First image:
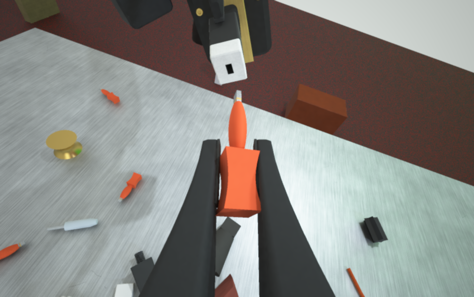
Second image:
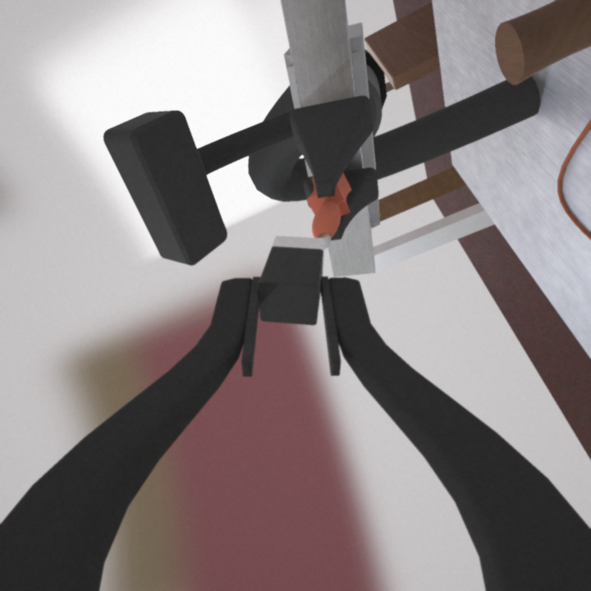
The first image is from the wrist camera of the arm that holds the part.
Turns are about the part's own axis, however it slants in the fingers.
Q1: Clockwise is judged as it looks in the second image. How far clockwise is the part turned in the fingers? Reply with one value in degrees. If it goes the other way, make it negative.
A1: -17
